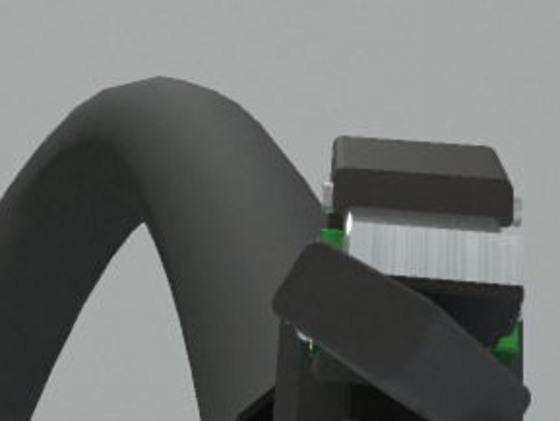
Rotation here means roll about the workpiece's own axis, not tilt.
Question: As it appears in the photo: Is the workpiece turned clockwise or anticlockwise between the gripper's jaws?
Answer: clockwise
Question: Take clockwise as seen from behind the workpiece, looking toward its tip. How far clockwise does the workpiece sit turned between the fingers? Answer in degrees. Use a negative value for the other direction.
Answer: -32
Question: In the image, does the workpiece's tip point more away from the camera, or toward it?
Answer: toward
